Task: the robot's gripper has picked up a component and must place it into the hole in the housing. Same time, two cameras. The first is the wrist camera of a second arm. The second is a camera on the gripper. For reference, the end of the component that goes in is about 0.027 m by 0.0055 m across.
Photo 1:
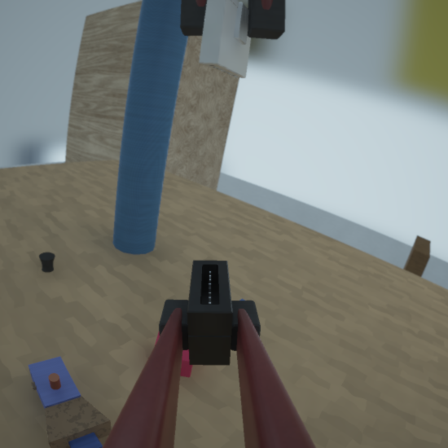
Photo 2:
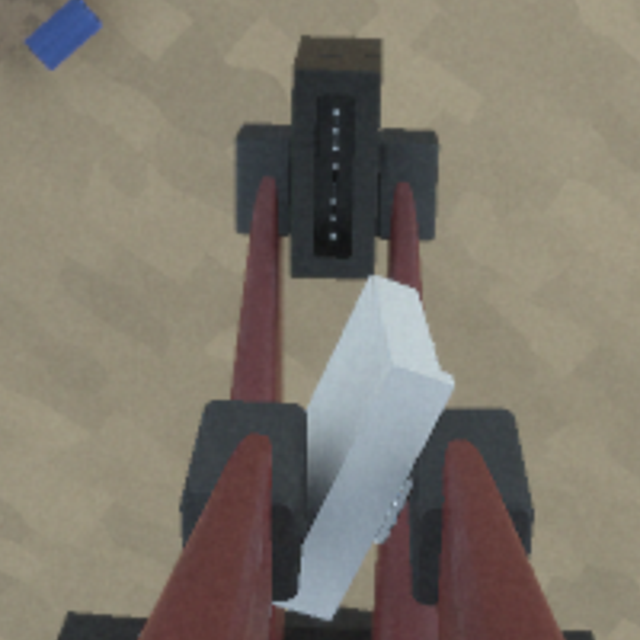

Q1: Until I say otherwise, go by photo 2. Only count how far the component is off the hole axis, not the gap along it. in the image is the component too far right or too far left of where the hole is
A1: too far right
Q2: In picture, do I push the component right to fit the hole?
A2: No
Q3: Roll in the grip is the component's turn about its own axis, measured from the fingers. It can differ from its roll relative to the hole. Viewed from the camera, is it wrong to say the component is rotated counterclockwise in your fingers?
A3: Yes
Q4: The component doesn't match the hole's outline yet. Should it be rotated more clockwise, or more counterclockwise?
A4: It should be rotated more counterclockwise.
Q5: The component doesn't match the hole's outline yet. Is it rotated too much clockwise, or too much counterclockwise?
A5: It's rotated too much clockwise.
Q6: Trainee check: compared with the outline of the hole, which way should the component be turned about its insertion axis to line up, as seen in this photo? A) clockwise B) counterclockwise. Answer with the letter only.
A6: B
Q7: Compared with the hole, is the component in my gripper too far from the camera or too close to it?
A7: It's too close to the camera.
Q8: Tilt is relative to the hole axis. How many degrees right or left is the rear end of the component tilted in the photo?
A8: 5.3° right.
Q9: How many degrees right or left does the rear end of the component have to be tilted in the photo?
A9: 5.3° left.
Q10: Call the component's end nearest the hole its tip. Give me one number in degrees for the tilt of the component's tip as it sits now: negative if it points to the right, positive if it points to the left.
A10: +5.3°
